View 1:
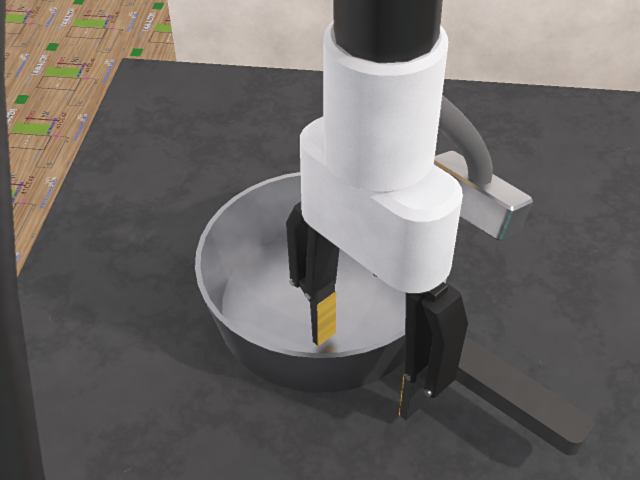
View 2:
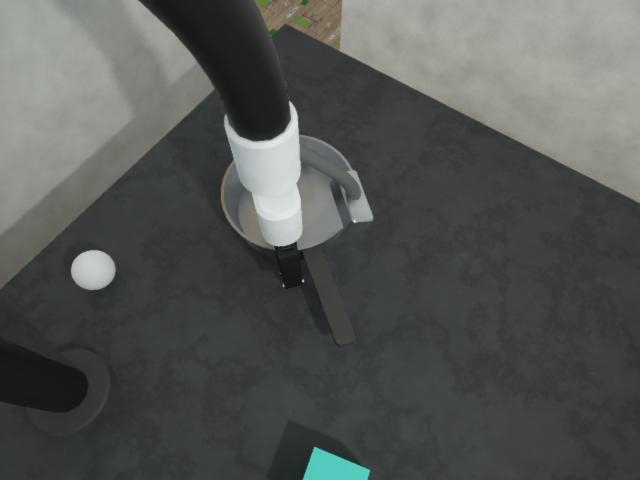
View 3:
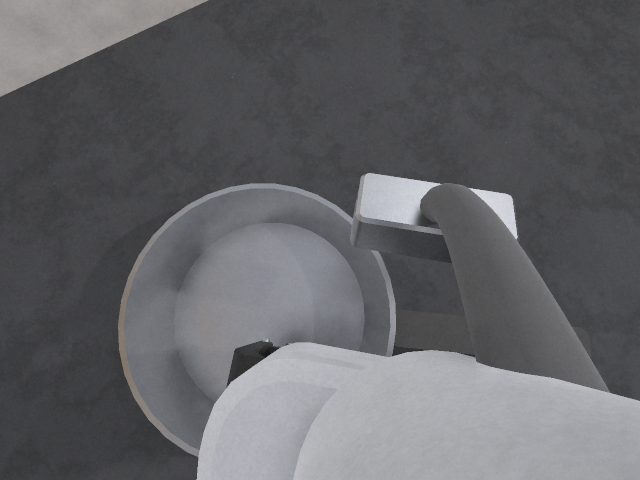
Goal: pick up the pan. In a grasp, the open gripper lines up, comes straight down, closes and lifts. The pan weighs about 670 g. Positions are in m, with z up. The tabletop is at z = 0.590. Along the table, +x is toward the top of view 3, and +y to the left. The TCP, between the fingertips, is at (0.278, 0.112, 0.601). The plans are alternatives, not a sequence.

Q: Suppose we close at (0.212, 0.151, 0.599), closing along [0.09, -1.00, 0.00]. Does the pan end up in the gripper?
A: No

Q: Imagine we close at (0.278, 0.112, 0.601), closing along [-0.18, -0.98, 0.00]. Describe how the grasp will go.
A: It swings in the fingers, since they grip too far from its center of mass.

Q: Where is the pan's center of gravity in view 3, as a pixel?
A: (276, 315)

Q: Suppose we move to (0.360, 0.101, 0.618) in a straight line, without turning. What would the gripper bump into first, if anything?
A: The pan

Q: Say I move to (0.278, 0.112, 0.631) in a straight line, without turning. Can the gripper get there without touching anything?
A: Yes

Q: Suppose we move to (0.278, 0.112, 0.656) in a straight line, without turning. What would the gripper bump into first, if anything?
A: Nothing
